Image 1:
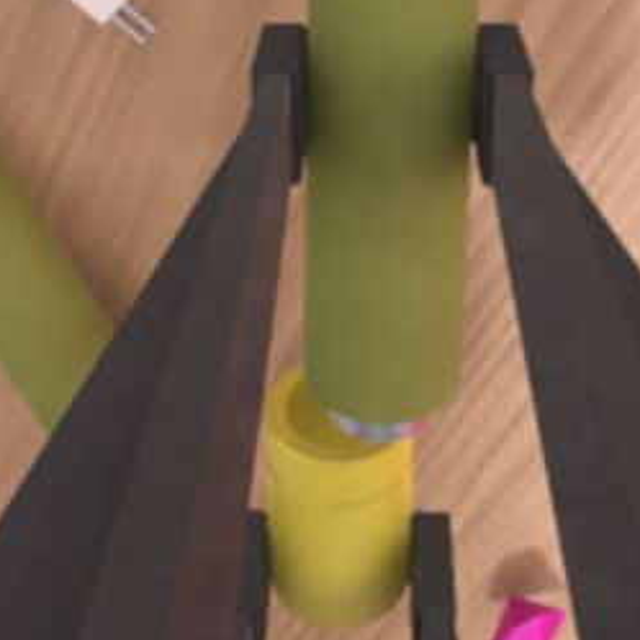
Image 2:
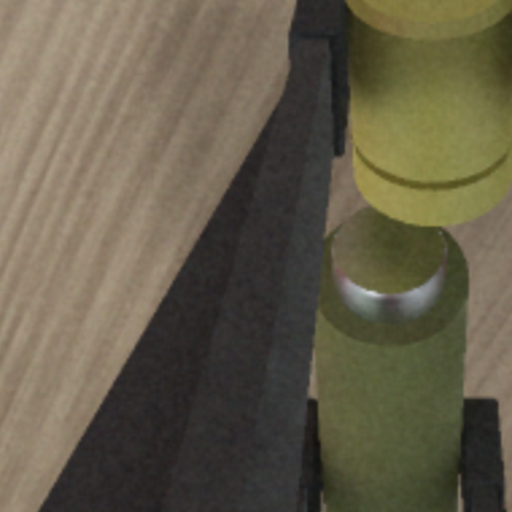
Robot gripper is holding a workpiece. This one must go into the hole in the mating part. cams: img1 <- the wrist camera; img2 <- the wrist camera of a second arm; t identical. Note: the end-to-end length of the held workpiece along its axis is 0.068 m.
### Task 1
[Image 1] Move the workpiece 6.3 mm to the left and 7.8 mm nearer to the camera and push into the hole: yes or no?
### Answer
No. That move goes the wrong way. Tilt the workpiece's tail end 4.2° nearer to the camera, pivoting on its tip. Move the workpiece 6.3 mm to the left and 7.8 mm further from the camera. Then guide it straight in.
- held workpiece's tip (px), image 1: [381, 404]
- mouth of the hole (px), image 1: [339, 405]
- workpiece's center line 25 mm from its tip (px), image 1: [385, 249]
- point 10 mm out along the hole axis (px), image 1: [338, 351]
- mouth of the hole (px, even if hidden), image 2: [432, 168]
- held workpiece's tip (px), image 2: [389, 246]
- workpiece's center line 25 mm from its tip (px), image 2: [390, 356]
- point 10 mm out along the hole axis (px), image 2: [433, 219]
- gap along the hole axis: 7.3 mm
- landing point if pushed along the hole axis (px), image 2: [388, 208]
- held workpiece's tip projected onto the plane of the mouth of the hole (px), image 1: [380, 444]
